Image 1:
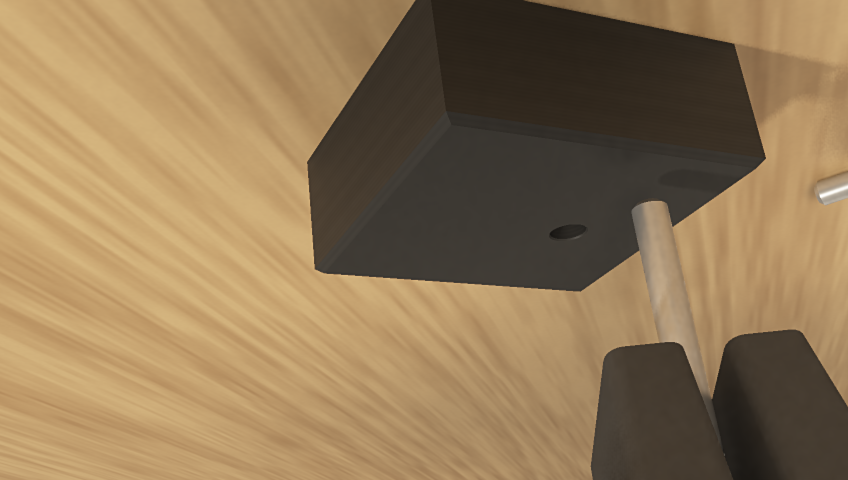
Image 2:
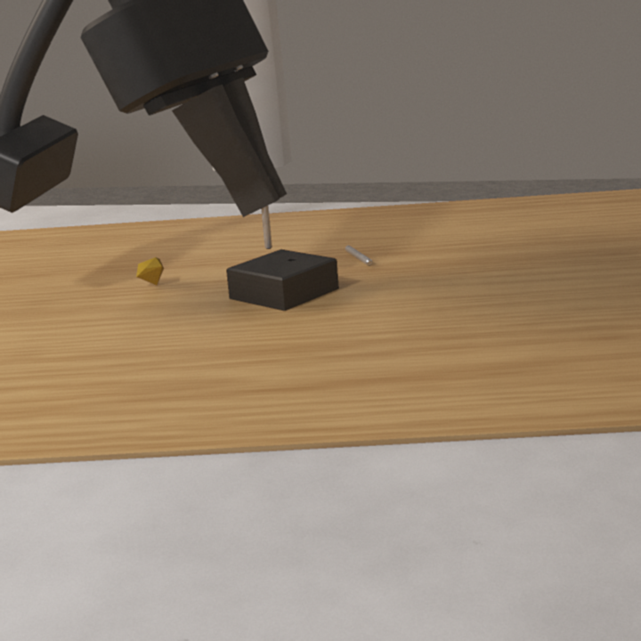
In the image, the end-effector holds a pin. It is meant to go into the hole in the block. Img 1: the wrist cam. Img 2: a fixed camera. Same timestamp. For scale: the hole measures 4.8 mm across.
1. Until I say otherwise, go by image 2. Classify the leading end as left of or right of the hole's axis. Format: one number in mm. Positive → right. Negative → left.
-12.1
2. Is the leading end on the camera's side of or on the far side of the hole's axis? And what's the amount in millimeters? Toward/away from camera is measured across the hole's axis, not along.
Far side, 11.7 mm
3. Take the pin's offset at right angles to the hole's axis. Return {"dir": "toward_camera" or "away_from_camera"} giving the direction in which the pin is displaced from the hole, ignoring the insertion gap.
{"dir": "away_from_camera"}
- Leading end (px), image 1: (648, 203)
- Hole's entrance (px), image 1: (568, 232)
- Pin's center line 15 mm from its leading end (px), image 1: (674, 324)
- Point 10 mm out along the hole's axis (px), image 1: (581, 303)
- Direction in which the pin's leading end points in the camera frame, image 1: [-0.11, -0.91, 0.41]
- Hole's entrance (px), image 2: (292, 259)
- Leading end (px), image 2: (268, 248)
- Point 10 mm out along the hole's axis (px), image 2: (290, 241)
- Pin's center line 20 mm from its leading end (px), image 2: (265, 213)
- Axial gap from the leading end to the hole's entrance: 4.1 mm
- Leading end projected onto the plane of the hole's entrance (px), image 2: (269, 255)
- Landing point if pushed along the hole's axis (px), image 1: (641, 172)
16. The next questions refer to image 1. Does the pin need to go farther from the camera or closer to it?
Farther from the camera, by 13.4 mm.
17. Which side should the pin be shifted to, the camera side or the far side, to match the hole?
The far side, 13.4 mm.
